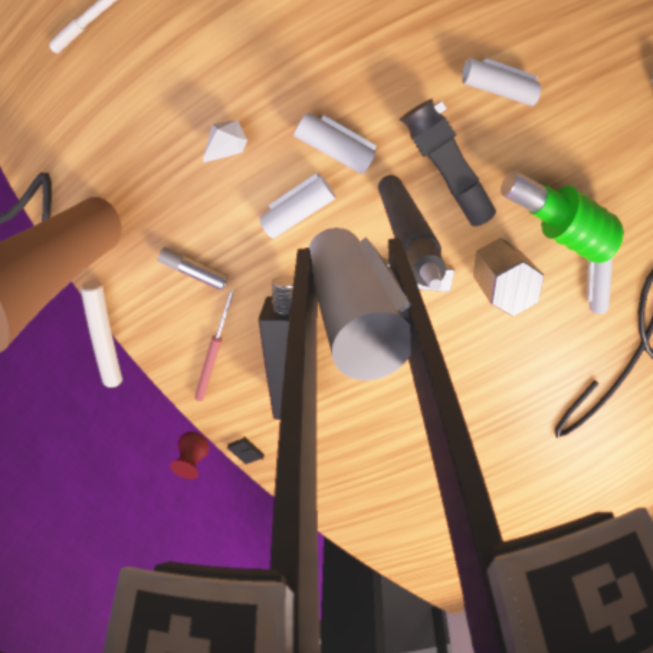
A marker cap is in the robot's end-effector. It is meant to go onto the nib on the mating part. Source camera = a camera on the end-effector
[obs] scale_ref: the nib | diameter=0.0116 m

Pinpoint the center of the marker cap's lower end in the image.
(334, 253)
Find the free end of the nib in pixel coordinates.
(435, 285)
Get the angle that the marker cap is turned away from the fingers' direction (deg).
9.3°
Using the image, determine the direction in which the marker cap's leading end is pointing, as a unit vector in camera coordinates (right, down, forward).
[-0.19, -0.38, 0.91]
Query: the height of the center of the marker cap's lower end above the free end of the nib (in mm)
1.4 mm
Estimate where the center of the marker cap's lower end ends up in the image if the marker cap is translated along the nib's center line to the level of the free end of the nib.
(334, 251)
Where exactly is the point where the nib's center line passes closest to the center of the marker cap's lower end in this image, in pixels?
(436, 287)
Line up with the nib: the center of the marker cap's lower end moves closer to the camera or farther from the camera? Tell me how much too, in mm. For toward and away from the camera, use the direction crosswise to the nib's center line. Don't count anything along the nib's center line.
Farther, 16.4 mm
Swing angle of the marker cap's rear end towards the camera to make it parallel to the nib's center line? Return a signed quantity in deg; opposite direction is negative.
4.1
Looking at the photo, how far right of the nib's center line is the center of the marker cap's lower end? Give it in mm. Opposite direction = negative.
-24.6
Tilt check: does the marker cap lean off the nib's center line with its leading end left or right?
Left
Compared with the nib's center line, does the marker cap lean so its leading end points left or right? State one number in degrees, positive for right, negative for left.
-10.1
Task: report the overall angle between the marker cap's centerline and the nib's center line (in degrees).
10.9°
